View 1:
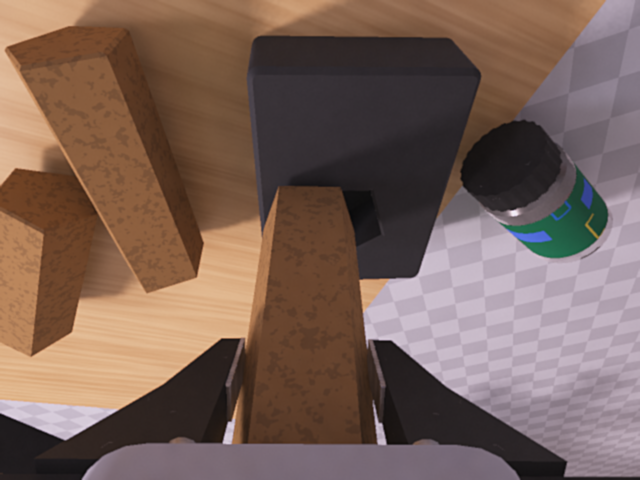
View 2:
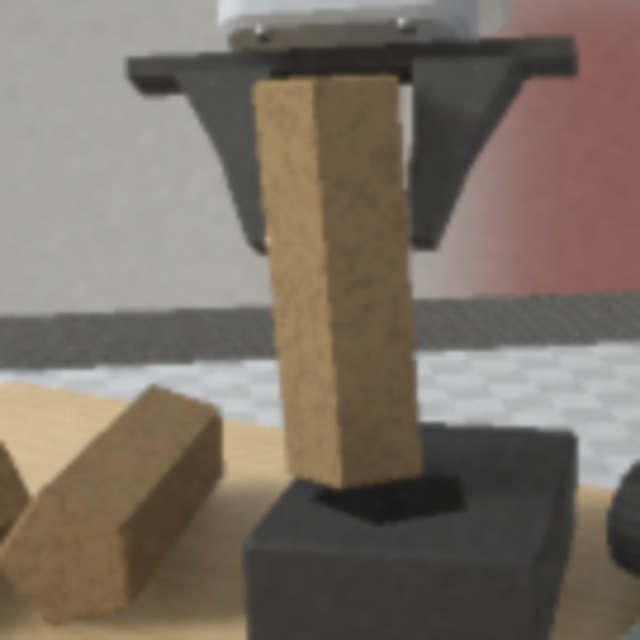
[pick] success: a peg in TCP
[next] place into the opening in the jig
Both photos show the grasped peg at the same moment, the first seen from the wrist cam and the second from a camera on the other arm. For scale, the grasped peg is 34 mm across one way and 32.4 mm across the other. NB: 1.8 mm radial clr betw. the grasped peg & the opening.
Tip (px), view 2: (359, 470)
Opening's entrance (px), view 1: (335, 225)
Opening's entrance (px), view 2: (396, 494)
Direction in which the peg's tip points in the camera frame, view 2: [0.05, 0.96, 0.29]

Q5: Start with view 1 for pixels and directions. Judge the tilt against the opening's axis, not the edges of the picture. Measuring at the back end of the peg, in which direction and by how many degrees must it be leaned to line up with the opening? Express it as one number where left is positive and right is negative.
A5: -3°

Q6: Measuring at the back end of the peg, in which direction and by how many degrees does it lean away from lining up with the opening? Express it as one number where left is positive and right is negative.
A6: +3°

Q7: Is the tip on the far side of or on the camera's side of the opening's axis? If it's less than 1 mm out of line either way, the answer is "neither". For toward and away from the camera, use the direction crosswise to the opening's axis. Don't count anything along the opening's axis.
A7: Camera's side

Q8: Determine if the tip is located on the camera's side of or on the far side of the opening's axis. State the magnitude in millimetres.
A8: 8 mm to the camera's side
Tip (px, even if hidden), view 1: (309, 217)
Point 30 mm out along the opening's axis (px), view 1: (344, 286)
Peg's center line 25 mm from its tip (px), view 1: (308, 266)
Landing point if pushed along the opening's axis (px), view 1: (308, 212)
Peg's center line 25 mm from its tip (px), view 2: (352, 372)
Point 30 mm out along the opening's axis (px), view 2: (394, 375)
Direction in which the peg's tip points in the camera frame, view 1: [0.00, -0.66, 0.75]

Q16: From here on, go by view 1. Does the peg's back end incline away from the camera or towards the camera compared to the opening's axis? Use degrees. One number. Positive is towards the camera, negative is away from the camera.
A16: 3

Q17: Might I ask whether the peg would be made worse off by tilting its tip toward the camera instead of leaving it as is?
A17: No
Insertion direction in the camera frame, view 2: [-0.01, 0.94, 0.34]
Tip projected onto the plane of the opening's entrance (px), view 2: (360, 481)
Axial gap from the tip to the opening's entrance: 3 mm

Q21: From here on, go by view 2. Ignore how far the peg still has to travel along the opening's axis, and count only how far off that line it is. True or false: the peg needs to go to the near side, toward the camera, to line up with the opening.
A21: True

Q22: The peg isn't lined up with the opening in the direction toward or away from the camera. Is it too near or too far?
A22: Too far
